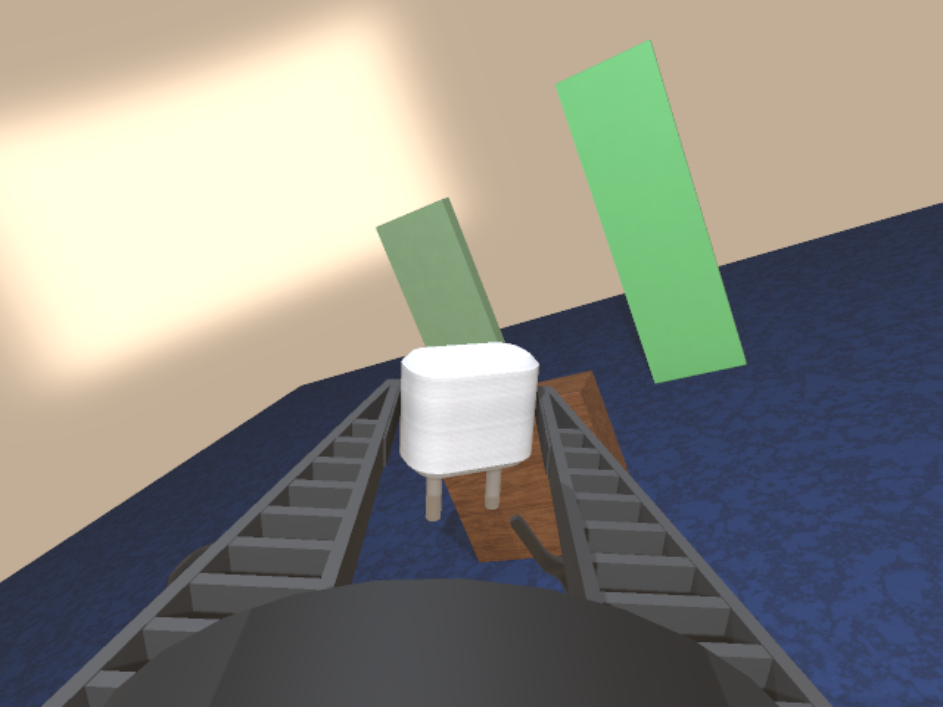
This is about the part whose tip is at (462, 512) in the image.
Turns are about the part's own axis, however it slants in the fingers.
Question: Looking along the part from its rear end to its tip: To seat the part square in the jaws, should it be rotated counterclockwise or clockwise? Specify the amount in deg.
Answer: Clockwise, 25 degrees
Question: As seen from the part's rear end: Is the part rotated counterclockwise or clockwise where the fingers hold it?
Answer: Counterclockwise
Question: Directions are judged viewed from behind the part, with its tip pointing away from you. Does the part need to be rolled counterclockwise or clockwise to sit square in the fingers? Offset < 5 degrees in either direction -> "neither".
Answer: Clockwise
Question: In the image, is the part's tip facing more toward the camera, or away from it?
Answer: Away
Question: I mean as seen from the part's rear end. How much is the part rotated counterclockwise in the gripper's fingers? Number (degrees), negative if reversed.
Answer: 25
